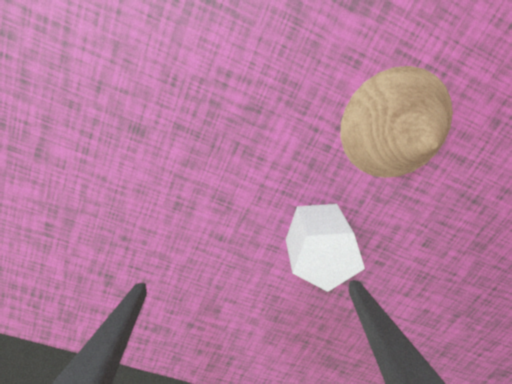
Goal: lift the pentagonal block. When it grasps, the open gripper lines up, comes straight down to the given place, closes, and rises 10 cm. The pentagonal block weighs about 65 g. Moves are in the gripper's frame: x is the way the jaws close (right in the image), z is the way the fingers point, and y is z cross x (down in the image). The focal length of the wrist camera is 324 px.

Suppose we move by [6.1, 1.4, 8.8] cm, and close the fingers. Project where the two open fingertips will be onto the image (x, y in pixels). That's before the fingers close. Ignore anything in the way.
[269, 219] and [394, 218]

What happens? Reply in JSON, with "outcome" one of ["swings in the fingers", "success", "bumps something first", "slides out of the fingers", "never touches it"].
{"outcome": "success"}
